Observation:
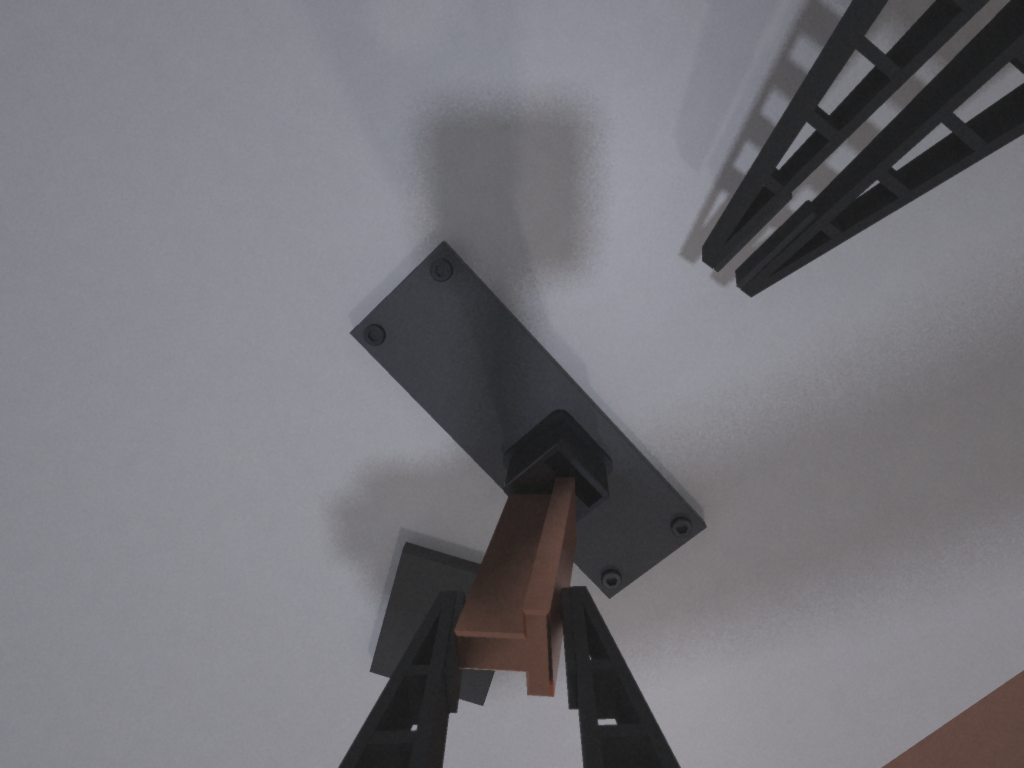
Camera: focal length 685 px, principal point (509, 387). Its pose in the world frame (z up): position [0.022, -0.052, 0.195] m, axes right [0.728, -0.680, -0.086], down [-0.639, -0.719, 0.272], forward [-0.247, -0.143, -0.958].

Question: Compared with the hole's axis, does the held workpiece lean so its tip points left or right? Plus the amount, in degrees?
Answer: Right, 4 degrees

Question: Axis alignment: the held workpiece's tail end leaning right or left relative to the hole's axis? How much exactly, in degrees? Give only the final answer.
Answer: Left, 4 degrees

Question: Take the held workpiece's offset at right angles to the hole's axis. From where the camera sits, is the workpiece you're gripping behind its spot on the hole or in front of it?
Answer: Behind

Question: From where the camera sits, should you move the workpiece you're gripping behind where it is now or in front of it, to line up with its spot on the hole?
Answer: In front

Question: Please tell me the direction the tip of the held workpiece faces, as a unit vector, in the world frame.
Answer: [0.04, -0.07, -1.00]

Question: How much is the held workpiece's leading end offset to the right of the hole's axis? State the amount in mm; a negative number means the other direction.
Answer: -3.2

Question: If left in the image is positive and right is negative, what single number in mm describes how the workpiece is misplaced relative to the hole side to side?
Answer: +3.2 mm

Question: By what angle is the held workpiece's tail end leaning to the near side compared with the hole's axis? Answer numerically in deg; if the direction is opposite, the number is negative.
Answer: 1

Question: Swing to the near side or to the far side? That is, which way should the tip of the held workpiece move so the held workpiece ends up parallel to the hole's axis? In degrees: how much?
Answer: Near side, 1 degree

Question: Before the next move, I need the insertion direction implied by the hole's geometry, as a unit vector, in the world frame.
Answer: [0.00, 0.00, -1.00]

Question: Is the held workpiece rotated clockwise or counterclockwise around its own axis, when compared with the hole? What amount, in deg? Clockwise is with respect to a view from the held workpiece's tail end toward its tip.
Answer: Clockwise, 40 degrees

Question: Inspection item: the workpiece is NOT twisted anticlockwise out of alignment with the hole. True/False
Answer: True

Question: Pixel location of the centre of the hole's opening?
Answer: (556, 493)

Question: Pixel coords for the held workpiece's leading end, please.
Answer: (542, 507)

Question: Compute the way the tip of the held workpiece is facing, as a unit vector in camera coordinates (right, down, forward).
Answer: [0.16, -0.25, 0.96]

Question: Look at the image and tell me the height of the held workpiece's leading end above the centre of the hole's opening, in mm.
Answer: 3.5 mm

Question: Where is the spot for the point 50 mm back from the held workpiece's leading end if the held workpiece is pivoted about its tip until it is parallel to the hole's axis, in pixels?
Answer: (532, 622)

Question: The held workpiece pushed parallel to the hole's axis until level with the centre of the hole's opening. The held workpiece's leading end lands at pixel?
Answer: (543, 501)

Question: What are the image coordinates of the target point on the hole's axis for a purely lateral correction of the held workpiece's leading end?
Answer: (555, 499)
